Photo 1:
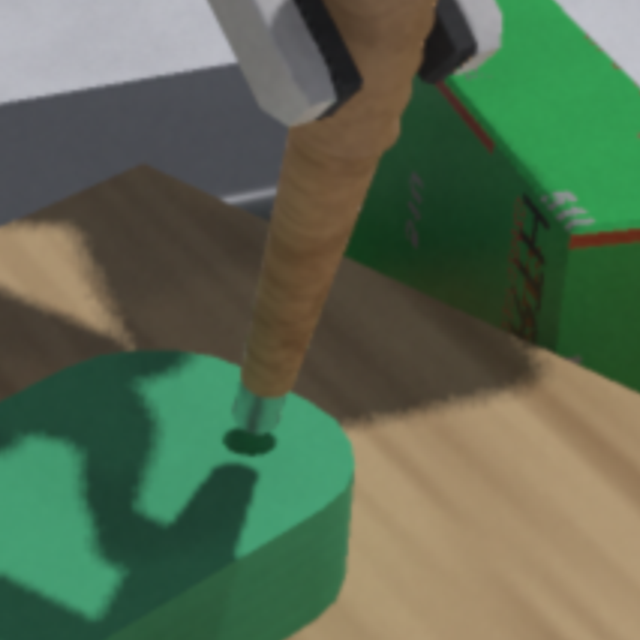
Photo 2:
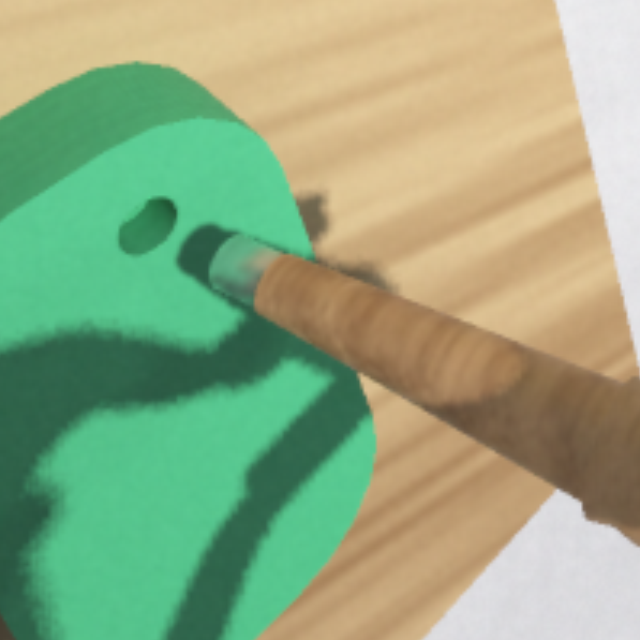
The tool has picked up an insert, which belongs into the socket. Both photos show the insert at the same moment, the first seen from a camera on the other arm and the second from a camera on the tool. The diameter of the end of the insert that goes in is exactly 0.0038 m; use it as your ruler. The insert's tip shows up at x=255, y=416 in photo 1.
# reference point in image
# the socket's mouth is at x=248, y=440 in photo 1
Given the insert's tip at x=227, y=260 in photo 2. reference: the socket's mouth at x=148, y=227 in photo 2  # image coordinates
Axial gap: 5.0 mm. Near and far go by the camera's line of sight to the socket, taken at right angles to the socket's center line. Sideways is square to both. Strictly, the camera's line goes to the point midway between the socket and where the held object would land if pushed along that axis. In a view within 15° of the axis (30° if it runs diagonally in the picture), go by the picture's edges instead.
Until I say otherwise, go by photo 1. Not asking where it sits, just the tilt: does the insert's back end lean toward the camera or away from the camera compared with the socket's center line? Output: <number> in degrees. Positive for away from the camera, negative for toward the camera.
-16.1

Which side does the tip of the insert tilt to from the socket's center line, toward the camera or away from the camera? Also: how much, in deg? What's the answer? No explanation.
Away, 16.1°

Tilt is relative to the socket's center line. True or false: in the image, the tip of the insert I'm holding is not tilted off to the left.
False

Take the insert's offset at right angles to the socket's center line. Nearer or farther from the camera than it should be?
nearer

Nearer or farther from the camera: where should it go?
farther
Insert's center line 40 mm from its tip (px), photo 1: x=365, y=36
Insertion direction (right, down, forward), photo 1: [0.00, 0.87, 0.50]
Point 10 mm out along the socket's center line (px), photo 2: x=211, y=296
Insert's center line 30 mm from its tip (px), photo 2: x=579, y=429
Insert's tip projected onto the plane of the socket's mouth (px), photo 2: x=197, y=228
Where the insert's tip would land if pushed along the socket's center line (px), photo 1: x=252, y=468

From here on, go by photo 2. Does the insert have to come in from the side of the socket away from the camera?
Yes

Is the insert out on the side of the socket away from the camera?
Yes

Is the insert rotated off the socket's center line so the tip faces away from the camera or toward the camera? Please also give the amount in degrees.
Toward, 10.6°

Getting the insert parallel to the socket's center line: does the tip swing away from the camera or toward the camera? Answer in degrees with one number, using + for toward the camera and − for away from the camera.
-10.6
